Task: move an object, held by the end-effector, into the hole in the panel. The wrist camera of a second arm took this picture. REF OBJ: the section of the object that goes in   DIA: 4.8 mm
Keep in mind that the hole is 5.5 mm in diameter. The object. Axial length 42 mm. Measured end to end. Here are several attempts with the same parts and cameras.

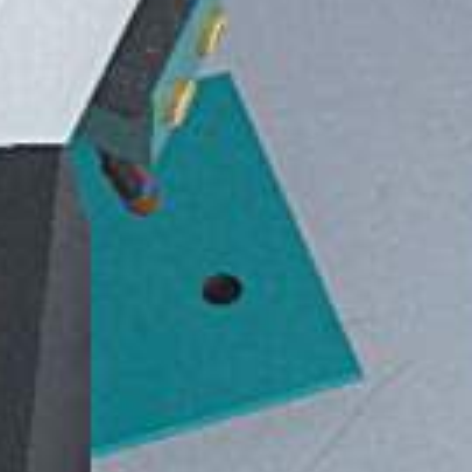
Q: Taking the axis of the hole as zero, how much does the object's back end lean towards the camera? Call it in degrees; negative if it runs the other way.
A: -3

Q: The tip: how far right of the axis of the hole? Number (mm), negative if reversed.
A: -8
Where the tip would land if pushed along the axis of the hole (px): (155, 269)

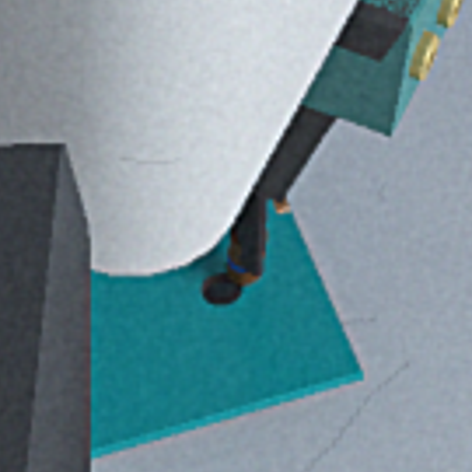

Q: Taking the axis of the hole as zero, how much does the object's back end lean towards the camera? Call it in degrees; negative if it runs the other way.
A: +2

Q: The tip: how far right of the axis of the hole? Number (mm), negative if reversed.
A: +3
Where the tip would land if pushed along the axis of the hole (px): (243, 280)

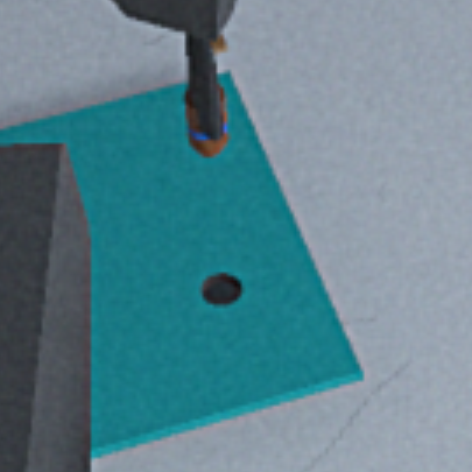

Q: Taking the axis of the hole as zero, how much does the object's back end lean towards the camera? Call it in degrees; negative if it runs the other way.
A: 0

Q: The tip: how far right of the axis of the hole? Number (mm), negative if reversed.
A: 0
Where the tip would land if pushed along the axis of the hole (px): (221, 289)

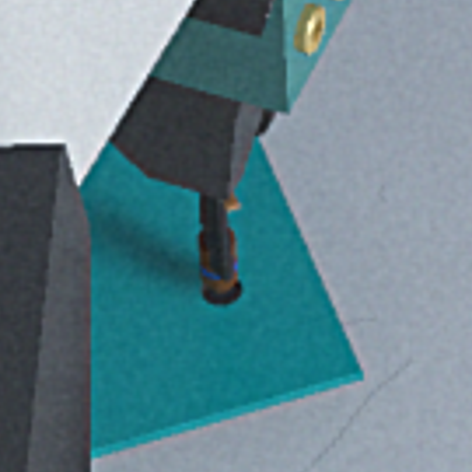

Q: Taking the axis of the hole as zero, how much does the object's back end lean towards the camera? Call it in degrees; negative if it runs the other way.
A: 0

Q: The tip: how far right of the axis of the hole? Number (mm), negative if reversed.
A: 0
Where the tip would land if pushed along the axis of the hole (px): (220, 290)

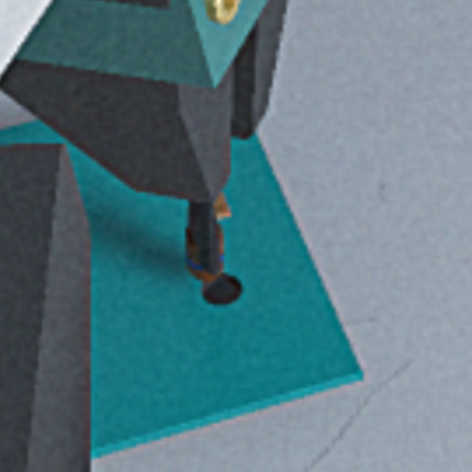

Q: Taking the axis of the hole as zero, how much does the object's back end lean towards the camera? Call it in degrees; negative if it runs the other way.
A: +5

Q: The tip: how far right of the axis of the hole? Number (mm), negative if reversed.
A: -2
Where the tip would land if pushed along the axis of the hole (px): (206, 278)

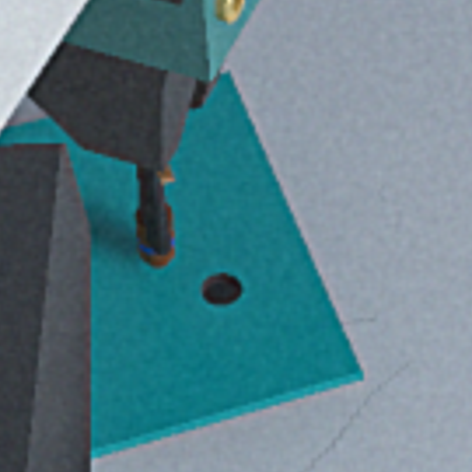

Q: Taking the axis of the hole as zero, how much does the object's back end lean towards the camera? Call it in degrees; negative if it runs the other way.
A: -1

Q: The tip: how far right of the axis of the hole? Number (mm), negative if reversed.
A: -8
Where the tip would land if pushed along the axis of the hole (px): (158, 260)

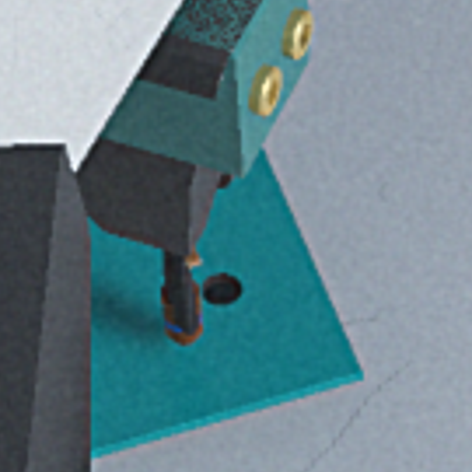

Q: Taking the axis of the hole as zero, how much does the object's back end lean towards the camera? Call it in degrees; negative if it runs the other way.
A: 0

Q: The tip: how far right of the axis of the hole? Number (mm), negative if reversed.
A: -5
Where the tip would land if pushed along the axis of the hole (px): (186, 348)

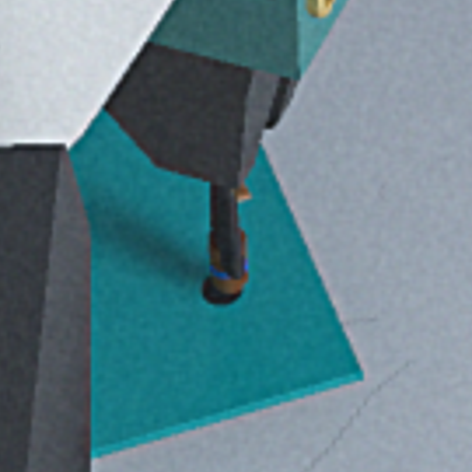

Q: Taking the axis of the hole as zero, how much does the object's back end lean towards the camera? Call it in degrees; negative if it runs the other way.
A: -3

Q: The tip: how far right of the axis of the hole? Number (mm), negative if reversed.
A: +1
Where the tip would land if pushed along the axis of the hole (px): (231, 292)
